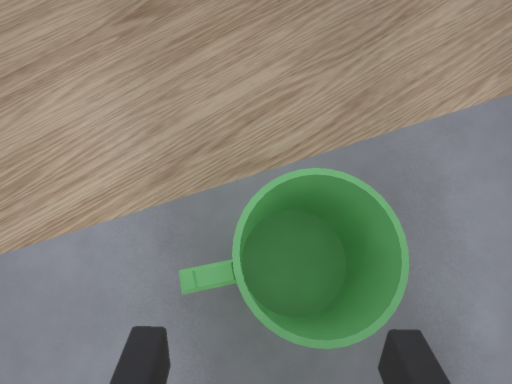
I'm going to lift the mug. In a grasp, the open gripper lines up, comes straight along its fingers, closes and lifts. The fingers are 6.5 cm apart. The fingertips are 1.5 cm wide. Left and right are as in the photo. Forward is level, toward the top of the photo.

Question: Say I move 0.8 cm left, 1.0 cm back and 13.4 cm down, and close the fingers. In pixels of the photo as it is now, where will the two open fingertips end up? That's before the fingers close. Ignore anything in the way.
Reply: [199, 323] and [294, 325]

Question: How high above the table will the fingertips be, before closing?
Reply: 1.0 cm

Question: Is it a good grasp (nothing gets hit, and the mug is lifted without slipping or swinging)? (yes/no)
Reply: no

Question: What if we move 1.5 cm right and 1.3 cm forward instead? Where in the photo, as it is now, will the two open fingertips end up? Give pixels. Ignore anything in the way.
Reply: [219, 301] and [423, 304]

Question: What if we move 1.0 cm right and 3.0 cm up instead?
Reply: [184, 374] and [479, 377]

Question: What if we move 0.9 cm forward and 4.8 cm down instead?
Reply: [194, 304] and [337, 306]
